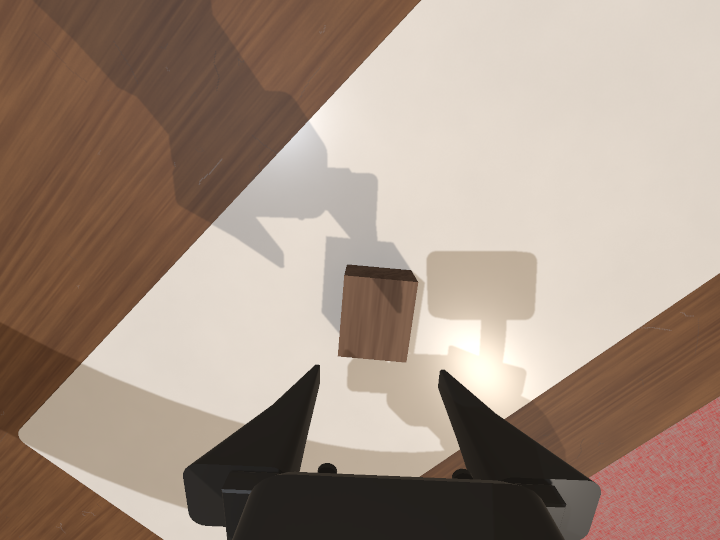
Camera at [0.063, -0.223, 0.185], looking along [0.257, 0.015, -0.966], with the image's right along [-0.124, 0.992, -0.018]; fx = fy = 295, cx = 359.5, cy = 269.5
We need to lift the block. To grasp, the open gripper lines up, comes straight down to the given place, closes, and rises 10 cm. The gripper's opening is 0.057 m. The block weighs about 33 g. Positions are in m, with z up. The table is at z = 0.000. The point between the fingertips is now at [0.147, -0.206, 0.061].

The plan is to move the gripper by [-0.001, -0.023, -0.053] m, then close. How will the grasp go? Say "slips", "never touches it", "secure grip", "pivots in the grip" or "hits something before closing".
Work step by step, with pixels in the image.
Open fingertips: [296, 319] and [384, 322]
Their height above the table: 0.008 m
Way in: a finger hits the block at [386, 329].
Answer: hits something before closing
